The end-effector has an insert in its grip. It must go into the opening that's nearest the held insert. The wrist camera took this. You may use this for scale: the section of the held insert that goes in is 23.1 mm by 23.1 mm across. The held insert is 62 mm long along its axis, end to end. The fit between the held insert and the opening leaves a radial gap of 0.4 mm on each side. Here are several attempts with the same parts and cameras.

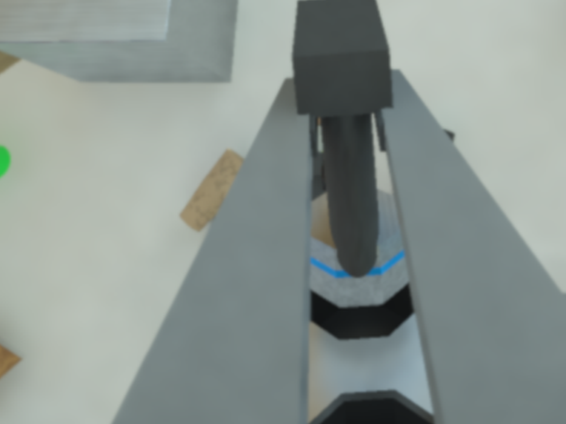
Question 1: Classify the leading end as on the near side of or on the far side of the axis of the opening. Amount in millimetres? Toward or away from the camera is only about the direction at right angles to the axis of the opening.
0.0 mm
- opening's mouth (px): (360, 297)
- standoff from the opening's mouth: 7.0 mm

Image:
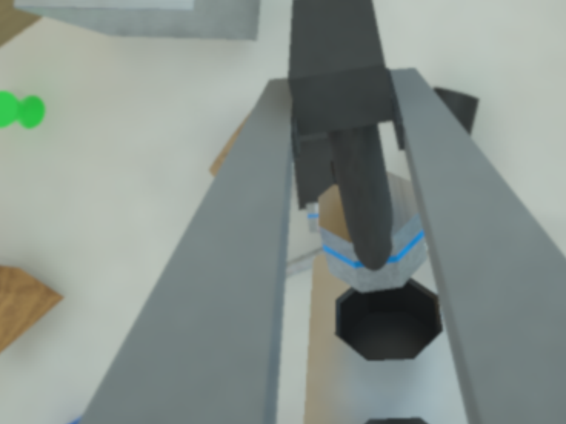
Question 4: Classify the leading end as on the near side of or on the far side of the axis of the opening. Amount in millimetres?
far side, 3.4 mm
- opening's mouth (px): (387, 314)
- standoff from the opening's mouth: 16.3 mm

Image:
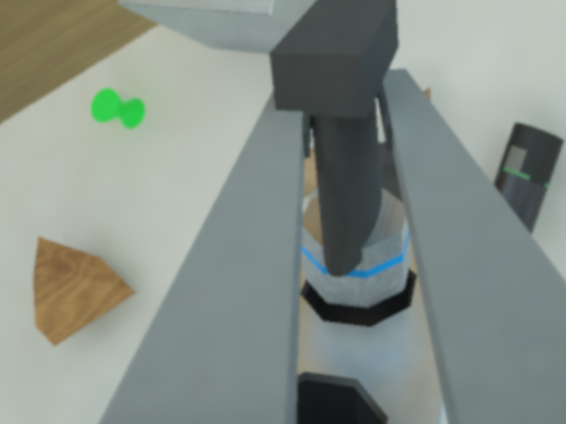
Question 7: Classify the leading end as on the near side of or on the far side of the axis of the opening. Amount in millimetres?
far side, 0.2 mm
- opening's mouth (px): (359, 284)
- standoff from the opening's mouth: 3.2 mm

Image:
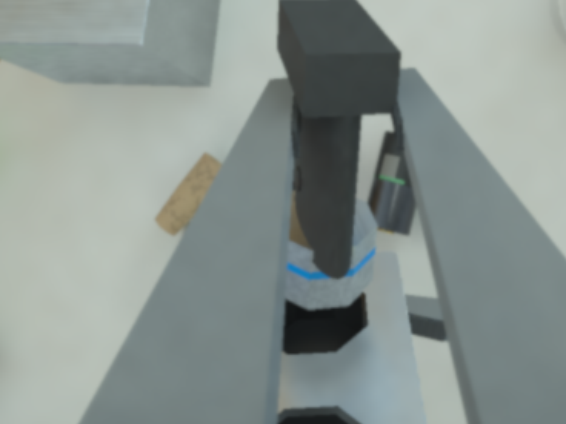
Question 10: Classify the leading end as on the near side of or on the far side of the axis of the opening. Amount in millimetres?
near side, 0.3 mm
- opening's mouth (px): (312, 311)
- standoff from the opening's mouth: 10.4 mm

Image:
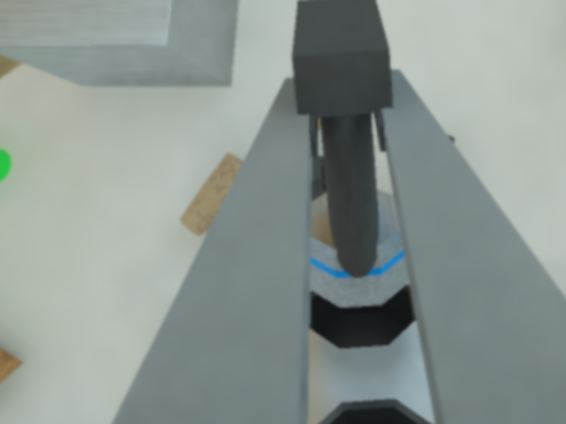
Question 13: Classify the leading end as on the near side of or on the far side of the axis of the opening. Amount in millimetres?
near side, 0.3 mm
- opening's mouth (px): (360, 305)
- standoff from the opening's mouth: 9.5 mm

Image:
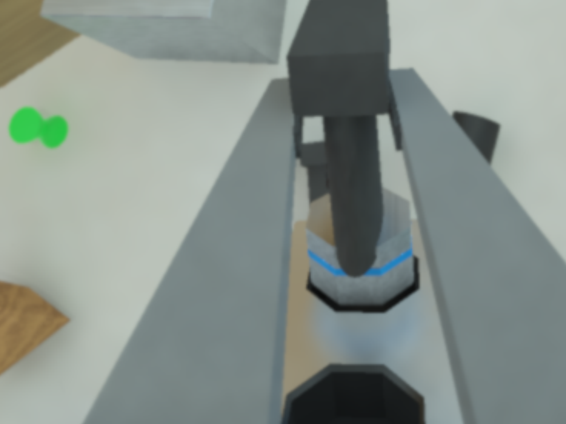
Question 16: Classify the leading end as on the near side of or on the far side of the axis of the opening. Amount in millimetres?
far side, 0.3 mm
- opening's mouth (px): (363, 273)
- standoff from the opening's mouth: 0.2 mm
